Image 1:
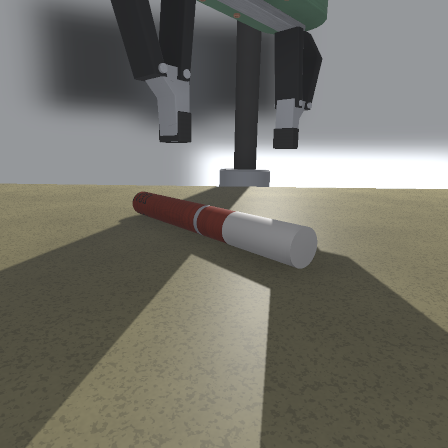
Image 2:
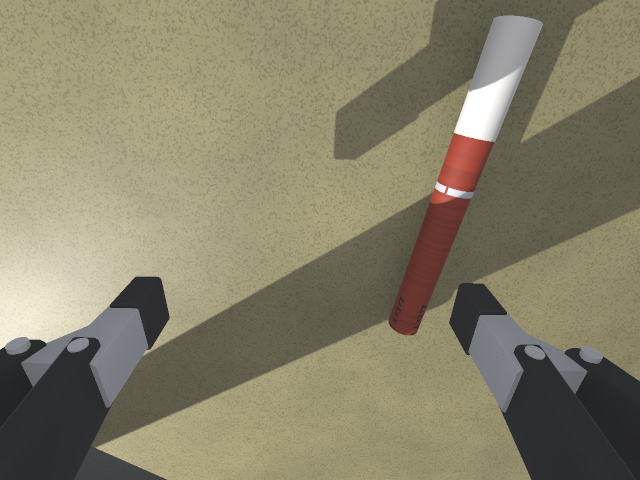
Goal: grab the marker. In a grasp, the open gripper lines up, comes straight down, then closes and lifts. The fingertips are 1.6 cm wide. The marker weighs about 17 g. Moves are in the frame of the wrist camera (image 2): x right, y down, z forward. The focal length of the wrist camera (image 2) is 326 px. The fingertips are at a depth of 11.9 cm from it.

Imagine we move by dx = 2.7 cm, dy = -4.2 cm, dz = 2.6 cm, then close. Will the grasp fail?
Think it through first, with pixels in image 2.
Open fingertips: (256, 192) and (490, 198)
Their height above the table: 0.7 cm
Way in: clear.
The fingers overlap it by 0.9 cm from their tips.
Width at the pads: 1.5 cm
Once gripped, the pads press on it head-on.
Weight: about 17 g
Center of mass: (448, 204), 0.3 cm horizontally from the middle of where it's gripped
The pads can hold that.
Answer: No
